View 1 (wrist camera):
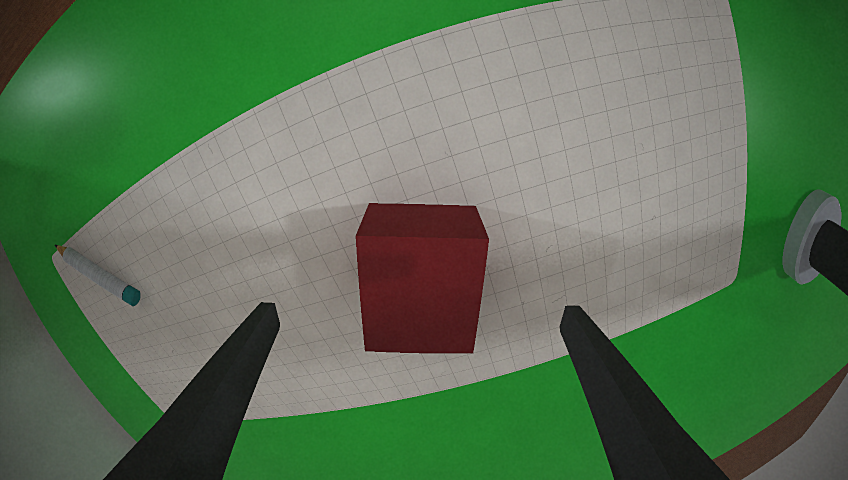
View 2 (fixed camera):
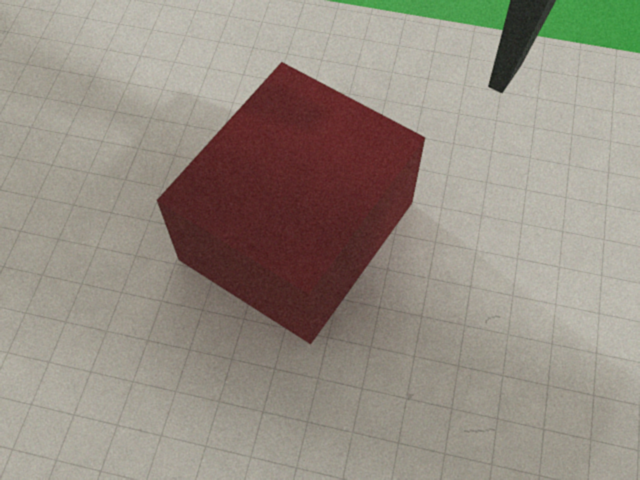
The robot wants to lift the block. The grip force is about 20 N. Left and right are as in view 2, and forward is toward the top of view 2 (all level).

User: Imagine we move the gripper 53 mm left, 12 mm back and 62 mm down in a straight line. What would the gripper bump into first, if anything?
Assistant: The block
